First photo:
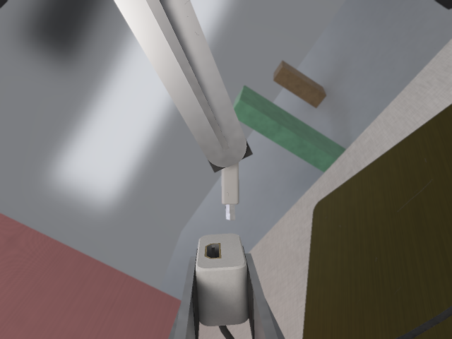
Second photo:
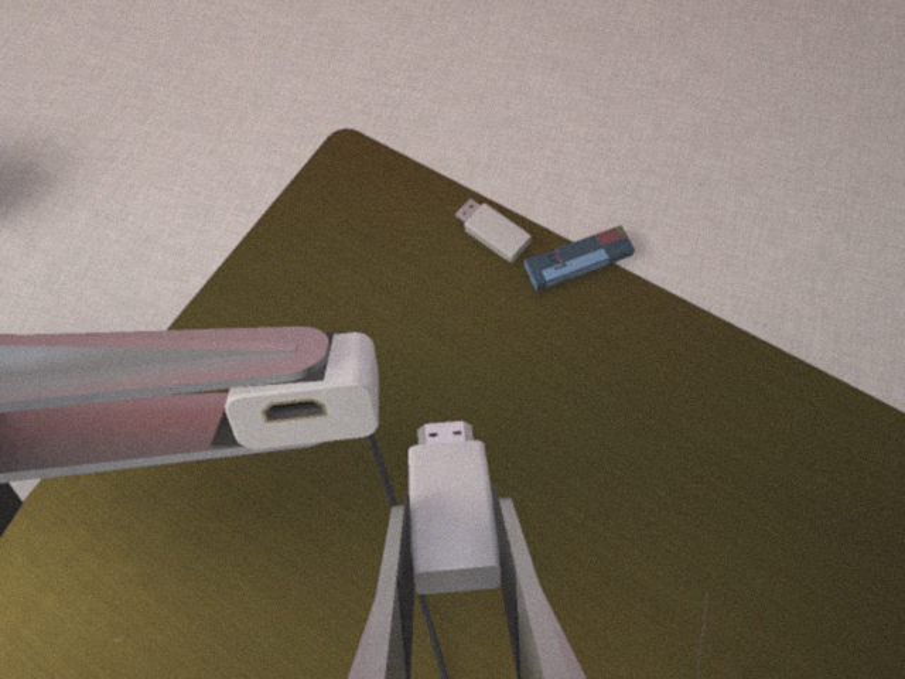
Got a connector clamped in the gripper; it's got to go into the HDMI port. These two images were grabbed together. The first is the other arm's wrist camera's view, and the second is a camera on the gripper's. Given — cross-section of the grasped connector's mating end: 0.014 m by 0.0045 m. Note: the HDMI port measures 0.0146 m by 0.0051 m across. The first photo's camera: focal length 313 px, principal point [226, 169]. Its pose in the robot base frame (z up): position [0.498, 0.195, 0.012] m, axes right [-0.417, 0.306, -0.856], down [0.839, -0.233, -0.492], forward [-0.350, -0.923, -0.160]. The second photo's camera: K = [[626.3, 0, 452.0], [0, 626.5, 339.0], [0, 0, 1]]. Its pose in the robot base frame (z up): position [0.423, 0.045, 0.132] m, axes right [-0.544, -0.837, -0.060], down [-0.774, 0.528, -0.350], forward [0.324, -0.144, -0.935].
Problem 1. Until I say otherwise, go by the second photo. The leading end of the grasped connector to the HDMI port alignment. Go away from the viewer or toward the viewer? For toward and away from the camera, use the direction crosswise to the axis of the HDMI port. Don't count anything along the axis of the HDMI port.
toward
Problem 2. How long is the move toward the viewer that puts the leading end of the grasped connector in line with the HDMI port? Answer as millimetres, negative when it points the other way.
3.5
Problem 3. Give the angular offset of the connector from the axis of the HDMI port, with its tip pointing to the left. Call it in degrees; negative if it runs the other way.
-1
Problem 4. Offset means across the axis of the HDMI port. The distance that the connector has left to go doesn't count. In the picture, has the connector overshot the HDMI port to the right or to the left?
It has overshot to the right.
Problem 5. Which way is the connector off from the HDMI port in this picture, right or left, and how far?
Right, 38.8 mm
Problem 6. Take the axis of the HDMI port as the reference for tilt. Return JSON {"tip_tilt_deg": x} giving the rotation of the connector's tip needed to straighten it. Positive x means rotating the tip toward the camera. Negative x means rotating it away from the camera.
{"tip_tilt_deg": -2}
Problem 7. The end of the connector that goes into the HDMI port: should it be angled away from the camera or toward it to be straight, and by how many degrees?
Away from the camera, 2°
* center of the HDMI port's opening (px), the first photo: [212, 250]
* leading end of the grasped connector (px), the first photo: [230, 216]
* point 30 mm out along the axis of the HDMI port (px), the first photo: [208, 179]
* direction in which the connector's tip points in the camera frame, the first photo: [0.01, 0.99, 0.16]
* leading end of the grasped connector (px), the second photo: [444, 428]
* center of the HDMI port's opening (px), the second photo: [293, 410]
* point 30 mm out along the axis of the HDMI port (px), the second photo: [278, 502]
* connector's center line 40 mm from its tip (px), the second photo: [456, 563]
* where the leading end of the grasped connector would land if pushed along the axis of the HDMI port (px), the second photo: [443, 420]
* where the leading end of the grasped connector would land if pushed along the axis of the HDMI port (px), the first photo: [230, 222]
